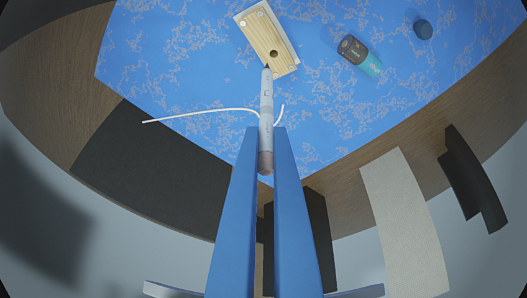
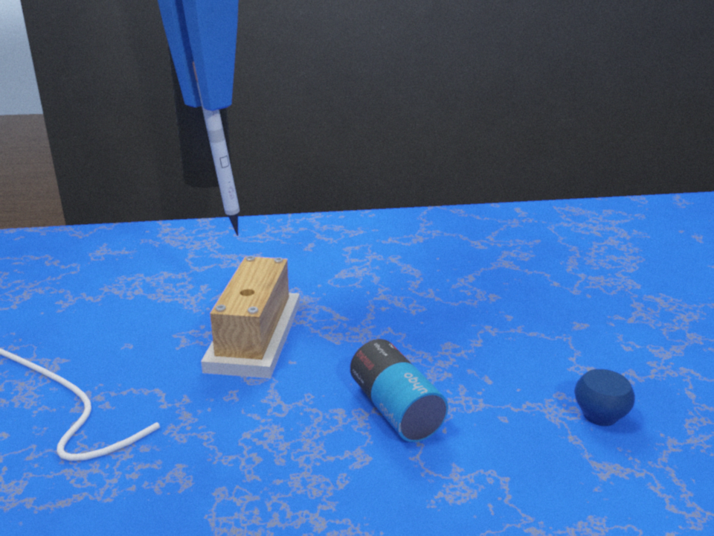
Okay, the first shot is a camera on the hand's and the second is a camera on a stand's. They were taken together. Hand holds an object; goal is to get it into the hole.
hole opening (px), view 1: (273, 53)
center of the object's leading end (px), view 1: (267, 63)
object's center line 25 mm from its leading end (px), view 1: (266, 76)
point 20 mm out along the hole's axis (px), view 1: (274, 59)
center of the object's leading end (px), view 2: (237, 235)
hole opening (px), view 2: (247, 292)
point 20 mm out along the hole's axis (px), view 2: (245, 265)
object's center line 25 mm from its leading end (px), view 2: (230, 201)
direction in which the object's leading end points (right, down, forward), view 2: [0.08, 0.83, 0.55]
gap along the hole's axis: 38.6 mm
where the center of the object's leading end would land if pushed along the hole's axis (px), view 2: (241, 287)
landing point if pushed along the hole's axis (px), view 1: (267, 51)
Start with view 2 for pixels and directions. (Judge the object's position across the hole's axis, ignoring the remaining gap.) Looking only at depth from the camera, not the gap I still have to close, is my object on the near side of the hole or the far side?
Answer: It's on the far side.
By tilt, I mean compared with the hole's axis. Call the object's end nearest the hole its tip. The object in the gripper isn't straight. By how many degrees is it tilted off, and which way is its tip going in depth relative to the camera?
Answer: 6°, tip away from the camera
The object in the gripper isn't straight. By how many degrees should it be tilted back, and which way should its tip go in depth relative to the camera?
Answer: 6°, tip toward the camera
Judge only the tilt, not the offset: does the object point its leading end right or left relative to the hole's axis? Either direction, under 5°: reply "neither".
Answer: right
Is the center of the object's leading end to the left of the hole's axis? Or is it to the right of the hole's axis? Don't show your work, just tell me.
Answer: left
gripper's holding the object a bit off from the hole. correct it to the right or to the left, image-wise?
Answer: to the right
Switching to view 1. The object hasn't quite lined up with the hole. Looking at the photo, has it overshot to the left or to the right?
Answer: It has overshot to the left.
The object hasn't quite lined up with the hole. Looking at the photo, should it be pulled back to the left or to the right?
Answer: It should be pulled back to the right.
